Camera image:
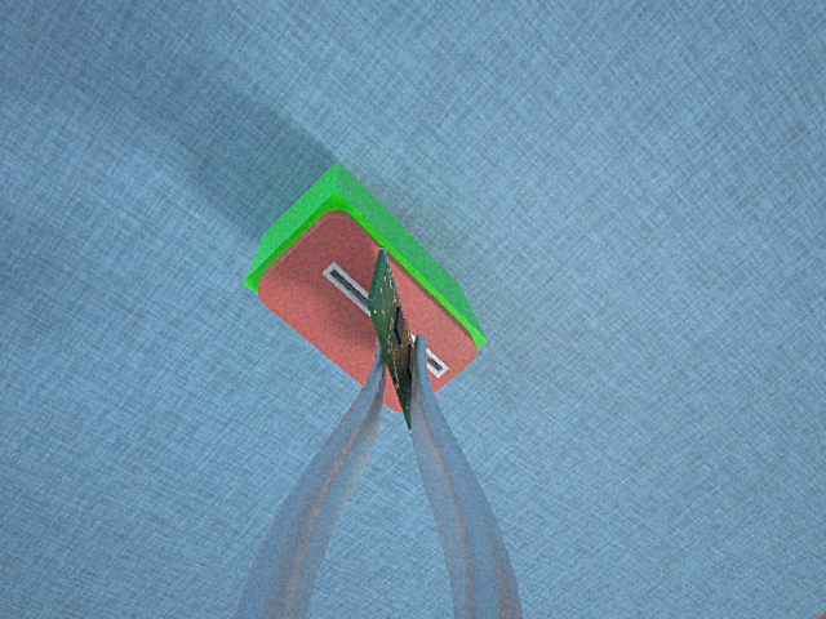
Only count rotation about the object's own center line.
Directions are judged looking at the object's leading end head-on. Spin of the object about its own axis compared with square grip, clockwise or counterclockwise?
Clockwise

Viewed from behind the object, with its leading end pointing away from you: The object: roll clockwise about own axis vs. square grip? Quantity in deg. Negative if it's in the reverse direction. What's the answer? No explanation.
-19

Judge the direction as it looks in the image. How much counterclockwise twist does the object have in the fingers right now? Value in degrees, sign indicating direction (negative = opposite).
19

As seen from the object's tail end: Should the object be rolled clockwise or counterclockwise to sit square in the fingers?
Clockwise
